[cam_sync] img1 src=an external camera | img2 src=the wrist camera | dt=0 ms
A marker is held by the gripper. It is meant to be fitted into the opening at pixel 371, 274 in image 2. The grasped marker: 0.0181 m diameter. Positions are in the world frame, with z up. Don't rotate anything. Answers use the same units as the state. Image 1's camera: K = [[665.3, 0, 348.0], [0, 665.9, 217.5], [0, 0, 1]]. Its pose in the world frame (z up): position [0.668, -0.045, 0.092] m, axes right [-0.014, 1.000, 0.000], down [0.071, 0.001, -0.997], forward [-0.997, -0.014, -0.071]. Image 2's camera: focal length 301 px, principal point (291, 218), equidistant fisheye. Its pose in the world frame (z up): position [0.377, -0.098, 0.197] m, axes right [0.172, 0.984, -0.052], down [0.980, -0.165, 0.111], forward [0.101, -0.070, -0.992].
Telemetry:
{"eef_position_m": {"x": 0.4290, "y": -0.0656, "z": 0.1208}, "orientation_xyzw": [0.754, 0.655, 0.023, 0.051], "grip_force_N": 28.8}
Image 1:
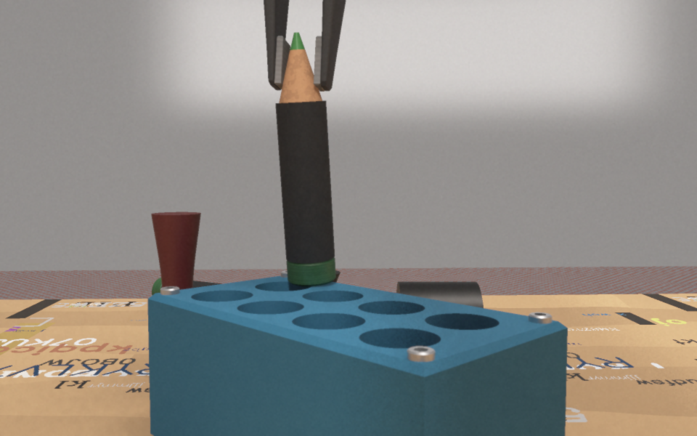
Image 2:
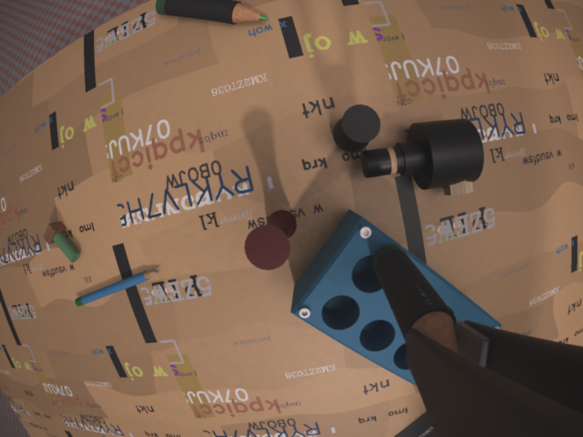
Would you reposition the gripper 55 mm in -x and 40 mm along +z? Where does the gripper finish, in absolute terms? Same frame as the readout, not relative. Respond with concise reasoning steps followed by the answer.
Now at {"x": 0.4290, "y": -0.0656, "z": 0.1208}
Move by {"x": -0.0550, "y": 0.0000, "z": 0.0400}
x: 0.4290 - 0.0550 = 0.3740
y: -0.0656 + 0.0000 = -0.0656
z: 0.1208 + 0.0400 = 0.1608
So: {"x": 0.3740, "y": -0.0656, "z": 0.1608}
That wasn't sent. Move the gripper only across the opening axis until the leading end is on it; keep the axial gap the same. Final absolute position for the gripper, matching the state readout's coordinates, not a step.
{"x": 0.4350, "y": -0.0756, "z": 0.1208}
